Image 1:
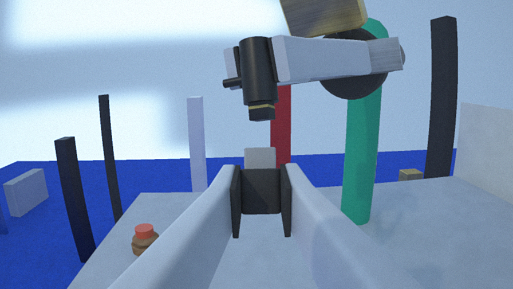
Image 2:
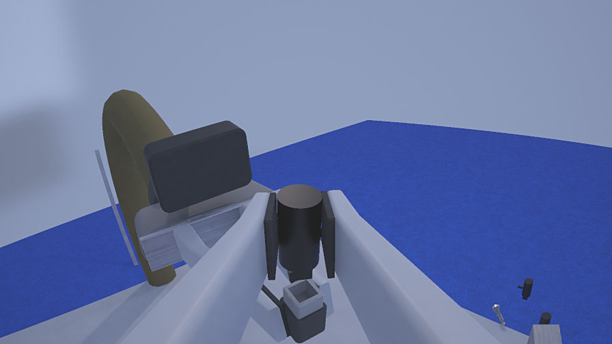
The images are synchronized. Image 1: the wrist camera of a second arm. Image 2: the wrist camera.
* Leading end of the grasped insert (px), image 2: [298, 272]
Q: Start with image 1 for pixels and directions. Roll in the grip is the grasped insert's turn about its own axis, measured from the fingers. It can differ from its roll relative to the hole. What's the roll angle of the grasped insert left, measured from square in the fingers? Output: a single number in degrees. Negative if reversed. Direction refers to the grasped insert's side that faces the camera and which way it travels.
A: -9
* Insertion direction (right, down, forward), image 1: [0.02, 1.00, -0.08]
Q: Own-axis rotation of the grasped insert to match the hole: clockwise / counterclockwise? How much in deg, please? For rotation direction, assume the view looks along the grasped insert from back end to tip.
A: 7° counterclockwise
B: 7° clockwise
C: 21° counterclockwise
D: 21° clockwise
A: C
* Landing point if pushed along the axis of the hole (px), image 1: [263, 148]
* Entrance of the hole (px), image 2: [303, 291]
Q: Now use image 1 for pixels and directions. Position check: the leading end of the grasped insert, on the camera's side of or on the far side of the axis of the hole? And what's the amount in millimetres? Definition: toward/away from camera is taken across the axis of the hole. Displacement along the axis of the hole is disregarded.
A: Camera's side, 0.5 mm
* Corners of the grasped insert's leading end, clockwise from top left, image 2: [285, 266], [307, 264], [312, 279], [289, 281]
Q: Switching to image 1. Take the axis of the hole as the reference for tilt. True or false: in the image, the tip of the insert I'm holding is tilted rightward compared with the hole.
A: True
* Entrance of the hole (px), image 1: [259, 148]
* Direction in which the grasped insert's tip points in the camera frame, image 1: [0.09, 1.00, -0.01]
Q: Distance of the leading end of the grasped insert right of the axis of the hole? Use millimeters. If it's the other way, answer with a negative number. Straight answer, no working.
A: 1.4
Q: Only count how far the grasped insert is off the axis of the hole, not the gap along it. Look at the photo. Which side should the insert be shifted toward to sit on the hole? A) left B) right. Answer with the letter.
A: A
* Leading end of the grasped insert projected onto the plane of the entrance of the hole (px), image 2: [299, 291]
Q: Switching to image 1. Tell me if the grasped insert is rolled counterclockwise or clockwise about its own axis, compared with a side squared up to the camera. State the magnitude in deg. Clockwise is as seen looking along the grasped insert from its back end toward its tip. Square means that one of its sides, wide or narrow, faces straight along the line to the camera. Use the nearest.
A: Clockwise, 20°
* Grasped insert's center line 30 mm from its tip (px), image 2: [299, 199]
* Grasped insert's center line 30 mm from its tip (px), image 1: [255, 45]
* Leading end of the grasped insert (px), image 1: [262, 120]
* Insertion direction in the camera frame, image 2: [0.00, 0.85, 0.53]
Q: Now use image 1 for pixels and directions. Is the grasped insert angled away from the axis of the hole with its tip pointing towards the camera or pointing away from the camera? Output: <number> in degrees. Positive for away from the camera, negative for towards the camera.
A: 4
